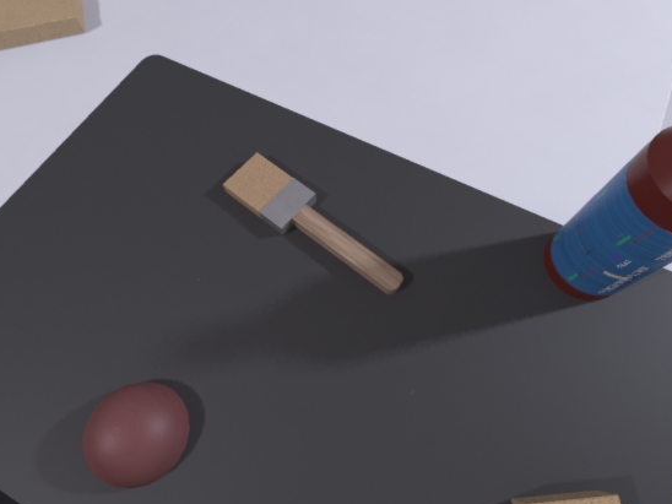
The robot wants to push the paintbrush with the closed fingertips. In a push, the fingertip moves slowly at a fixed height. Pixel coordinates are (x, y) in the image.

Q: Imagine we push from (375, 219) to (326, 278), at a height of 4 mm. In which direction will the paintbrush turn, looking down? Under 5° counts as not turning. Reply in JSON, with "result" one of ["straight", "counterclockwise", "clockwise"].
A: {"result": "clockwise"}
